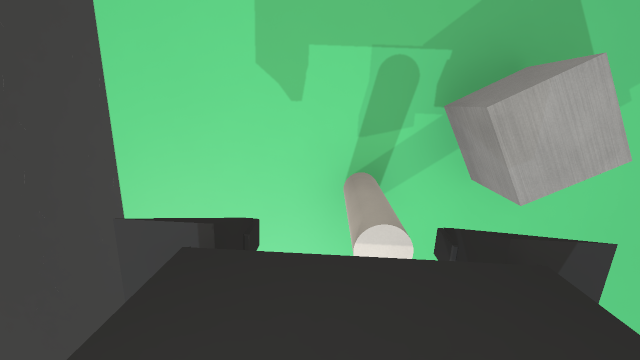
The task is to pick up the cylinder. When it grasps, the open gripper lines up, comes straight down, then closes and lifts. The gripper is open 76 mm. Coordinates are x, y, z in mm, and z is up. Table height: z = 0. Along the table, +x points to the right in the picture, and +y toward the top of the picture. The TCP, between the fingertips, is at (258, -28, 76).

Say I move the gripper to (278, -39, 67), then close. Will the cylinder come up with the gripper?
Yes.

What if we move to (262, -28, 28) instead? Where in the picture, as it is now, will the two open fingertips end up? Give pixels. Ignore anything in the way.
(283, 197) and (412, 203)

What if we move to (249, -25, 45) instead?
(255, 202) and (397, 209)

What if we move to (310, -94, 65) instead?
(368, 340) and (514, 348)

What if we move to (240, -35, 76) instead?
(218, 245) and (390, 254)
